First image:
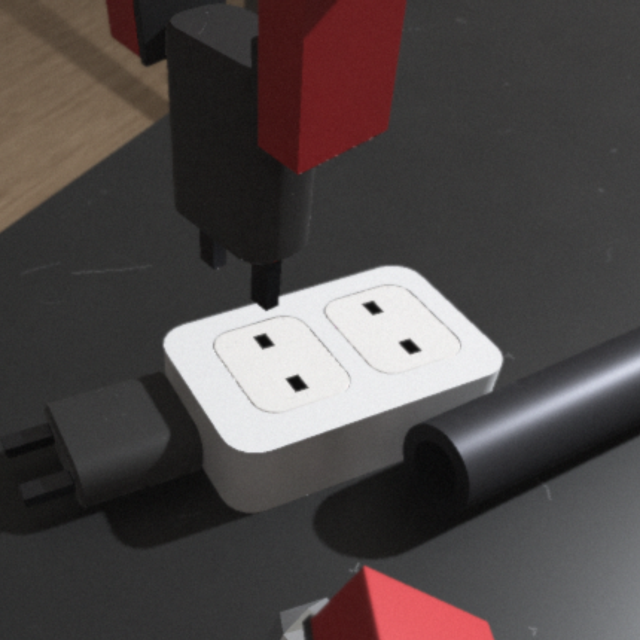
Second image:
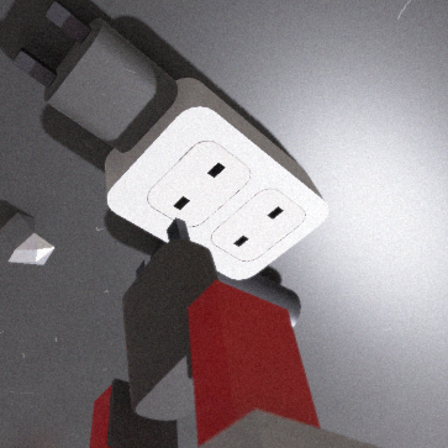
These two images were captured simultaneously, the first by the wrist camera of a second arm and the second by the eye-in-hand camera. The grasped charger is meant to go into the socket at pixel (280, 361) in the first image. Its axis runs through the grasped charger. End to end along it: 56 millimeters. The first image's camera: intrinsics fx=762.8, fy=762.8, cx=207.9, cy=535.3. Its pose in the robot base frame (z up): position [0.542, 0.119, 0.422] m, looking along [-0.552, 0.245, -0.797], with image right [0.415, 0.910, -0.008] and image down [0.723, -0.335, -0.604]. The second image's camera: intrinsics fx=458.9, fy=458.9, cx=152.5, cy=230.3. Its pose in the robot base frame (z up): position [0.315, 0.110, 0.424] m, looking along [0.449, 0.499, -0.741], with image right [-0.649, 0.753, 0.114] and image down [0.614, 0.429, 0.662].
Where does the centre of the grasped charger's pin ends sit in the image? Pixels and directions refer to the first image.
(238, 283)
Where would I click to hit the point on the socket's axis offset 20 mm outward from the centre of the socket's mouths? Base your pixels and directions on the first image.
(284, 307)
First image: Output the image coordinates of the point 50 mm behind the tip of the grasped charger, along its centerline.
(242, 68)
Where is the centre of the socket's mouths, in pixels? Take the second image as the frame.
(198, 187)
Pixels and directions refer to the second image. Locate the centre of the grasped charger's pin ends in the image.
(159, 245)
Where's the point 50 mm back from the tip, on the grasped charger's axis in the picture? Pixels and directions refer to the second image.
(182, 367)
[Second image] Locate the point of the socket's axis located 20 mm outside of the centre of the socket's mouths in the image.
(207, 216)
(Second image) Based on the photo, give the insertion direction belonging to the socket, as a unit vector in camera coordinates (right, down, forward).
[-0.11, -0.66, 0.74]
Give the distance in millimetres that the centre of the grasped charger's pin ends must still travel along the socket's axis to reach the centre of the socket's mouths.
40.7 mm
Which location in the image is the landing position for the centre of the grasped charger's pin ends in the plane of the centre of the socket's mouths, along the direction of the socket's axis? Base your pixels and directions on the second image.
(147, 180)
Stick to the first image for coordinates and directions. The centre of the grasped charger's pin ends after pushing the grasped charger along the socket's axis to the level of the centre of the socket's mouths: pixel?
(234, 401)
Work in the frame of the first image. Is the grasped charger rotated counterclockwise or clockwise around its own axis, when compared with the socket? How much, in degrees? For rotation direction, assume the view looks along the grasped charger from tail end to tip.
Counterclockwise, 11°
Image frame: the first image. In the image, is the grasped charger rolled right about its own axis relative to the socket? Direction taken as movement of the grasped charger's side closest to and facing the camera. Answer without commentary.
Yes
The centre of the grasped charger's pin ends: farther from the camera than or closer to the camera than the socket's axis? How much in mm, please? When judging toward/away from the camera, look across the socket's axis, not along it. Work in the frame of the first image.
Closer, 19.0 mm
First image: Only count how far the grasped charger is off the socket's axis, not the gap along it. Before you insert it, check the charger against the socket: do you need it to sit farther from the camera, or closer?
Farther
